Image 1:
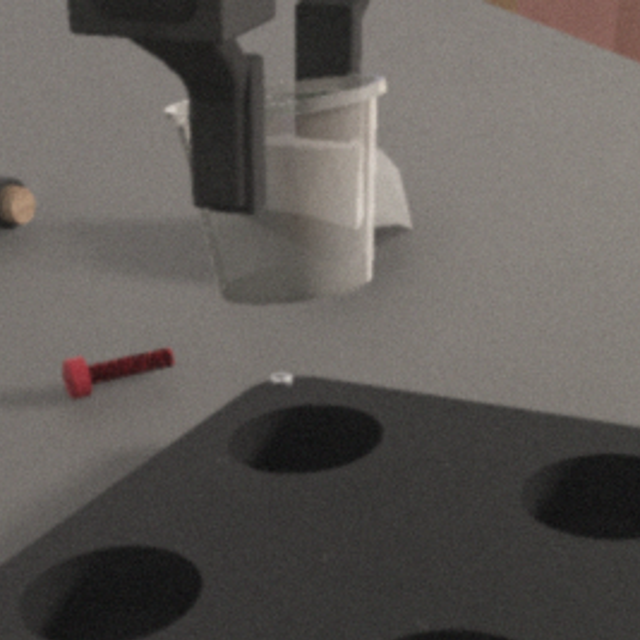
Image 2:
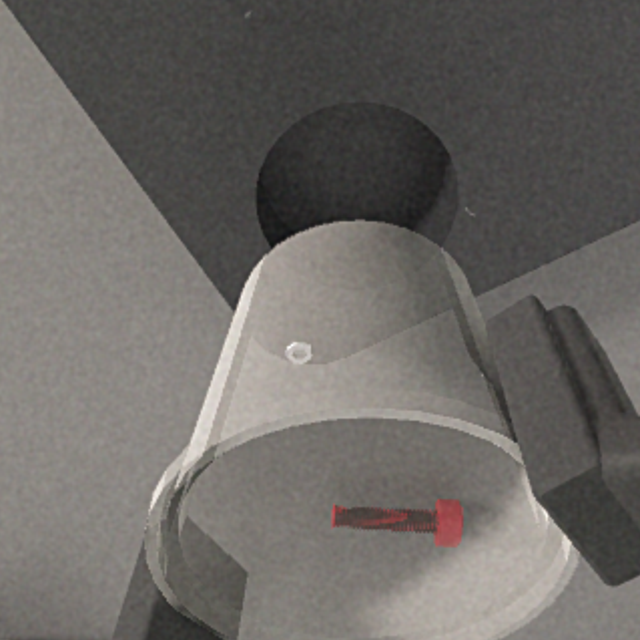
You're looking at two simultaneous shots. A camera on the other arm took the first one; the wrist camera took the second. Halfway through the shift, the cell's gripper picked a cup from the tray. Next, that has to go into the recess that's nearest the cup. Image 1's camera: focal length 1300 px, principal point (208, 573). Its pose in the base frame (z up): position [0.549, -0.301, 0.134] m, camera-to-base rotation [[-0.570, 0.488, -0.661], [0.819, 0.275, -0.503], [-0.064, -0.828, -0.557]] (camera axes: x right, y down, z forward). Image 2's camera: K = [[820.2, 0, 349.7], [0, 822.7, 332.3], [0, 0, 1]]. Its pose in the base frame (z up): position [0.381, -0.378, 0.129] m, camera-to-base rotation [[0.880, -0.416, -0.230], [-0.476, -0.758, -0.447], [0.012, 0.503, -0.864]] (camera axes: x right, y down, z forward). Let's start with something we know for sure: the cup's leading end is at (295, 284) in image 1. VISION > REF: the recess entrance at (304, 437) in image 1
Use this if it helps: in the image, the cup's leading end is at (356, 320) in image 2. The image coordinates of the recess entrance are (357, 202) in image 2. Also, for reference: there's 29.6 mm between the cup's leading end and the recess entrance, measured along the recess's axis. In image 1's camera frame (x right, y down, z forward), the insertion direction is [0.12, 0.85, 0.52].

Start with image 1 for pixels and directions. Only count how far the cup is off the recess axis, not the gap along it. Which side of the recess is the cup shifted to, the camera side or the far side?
The far side, 2 mm.
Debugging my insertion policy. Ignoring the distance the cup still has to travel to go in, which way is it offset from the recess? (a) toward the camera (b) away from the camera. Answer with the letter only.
b
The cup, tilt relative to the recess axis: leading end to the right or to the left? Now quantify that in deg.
right, 1°
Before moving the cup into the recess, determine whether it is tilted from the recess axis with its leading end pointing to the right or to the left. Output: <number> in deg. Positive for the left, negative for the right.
-1
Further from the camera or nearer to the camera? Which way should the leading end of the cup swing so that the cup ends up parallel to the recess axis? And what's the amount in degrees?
further, 6°
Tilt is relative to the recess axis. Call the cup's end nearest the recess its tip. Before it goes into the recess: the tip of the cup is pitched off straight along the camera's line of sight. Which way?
Toward the lens
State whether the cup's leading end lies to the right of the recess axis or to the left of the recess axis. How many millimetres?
right, 1 mm
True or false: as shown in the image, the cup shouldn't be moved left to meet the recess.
False
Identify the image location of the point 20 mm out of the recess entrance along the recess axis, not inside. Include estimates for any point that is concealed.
(295, 339)
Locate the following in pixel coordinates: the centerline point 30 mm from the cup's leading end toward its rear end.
(275, 110)
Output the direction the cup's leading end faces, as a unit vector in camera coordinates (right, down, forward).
[0.14, 0.90, 0.42]
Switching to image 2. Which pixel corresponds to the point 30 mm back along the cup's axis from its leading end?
(362, 535)
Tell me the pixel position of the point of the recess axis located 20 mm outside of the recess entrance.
(365, 270)
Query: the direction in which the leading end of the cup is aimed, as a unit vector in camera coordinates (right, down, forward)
[-0.01, -0.64, 0.77]
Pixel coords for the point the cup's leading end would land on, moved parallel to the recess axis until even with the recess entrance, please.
(346, 210)
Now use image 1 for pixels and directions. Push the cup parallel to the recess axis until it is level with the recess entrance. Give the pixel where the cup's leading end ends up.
(308, 432)
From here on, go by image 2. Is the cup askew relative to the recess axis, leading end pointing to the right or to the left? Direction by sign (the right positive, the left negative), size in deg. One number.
3
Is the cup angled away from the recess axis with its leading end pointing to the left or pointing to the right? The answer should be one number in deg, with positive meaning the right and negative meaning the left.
3
